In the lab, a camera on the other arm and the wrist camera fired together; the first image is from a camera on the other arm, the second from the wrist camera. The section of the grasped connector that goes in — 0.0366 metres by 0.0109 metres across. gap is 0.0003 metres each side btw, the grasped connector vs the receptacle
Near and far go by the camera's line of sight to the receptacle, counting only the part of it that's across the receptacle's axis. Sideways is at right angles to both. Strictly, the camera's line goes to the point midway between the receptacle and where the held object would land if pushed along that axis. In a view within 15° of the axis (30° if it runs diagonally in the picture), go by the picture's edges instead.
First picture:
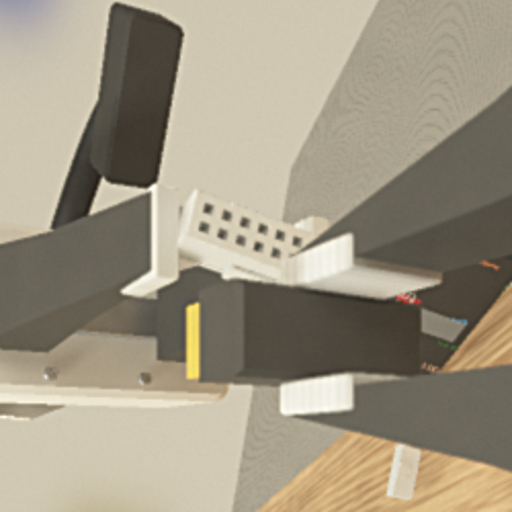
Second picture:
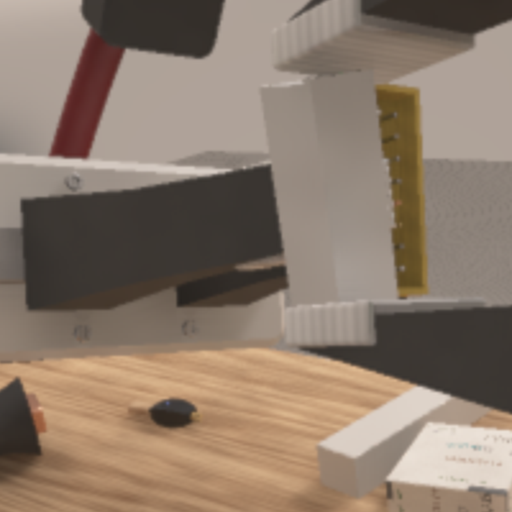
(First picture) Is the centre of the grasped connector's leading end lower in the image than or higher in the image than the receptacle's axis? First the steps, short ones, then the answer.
Leading end at [269, 241], receptacle at [274, 350]
Gap along the axis ≈ 7.9 mm
Pushed straight in, it lands at [288, 232]
Its miss has a component of 107.0 px toward the top of the picture
Scale that way ≈ 4.79 px/mm
Offset = 107.0 / 4.79 = 22.3 mm
Final answer: higher
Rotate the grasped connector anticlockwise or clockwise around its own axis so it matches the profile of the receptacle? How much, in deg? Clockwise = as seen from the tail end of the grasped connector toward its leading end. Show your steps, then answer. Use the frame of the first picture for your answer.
Across its leading end, its midline runs from [190, 212] to [342, 267]
Matched to the receptacle, that would run from [188, 232] to [344, 249]
So it's rolled about 13° anticlockwise
Final answer: 13° clockwise
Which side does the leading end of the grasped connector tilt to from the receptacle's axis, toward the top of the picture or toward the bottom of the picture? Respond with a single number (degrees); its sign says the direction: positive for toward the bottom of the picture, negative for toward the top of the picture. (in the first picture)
-5
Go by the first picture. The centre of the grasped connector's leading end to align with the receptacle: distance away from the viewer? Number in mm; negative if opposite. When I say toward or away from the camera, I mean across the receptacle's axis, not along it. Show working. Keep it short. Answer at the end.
The first picture: leading end at [269, 241], receptacle at [274, 350]
The second picture: leading end at [303, 195], receptacle at [395, 189]
Let g be the gap along the axis, d the offset away from the first picture's camera, and s the offset downward in the first picture
s ≈ -22.3 mm
In the first picture it looks -4.2 mm out along the axis: 0.52 g - 0.85 d - 0.11 s = -4.2
In the second picture it looks -2.6 mm across the axis (down is positive): 0.81 d + 0.58 s = -2.6
Solving: g = 8.1 mm, d = 12.8 mm
Final answer: -12.8
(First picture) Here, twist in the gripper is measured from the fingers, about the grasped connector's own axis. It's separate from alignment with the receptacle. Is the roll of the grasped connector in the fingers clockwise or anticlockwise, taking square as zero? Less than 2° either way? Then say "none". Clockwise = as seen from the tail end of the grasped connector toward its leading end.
anticlockwise
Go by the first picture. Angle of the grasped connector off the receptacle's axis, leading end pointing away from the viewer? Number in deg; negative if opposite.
-11
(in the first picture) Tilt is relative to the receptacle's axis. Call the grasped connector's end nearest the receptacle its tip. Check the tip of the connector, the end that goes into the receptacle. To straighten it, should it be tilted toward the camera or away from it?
Away from it
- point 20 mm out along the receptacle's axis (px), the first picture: [231, 359]
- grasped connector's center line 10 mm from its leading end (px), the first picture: [256, 252]
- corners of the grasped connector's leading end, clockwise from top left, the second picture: [258, 86], [315, 78], [343, 293], [291, 308]
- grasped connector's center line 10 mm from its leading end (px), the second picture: [337, 199]
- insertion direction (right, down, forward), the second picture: [-0.58, 0.00, 0.81]
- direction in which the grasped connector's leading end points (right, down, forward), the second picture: [-0.58, -0.20, 0.79]
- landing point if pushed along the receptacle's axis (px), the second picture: [279, 202]
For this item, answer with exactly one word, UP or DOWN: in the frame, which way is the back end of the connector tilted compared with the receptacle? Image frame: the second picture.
DOWN
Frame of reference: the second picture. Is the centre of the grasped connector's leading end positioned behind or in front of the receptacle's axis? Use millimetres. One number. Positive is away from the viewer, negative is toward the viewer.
-25.6
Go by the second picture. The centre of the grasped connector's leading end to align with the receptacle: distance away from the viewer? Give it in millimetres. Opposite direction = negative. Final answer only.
25.6
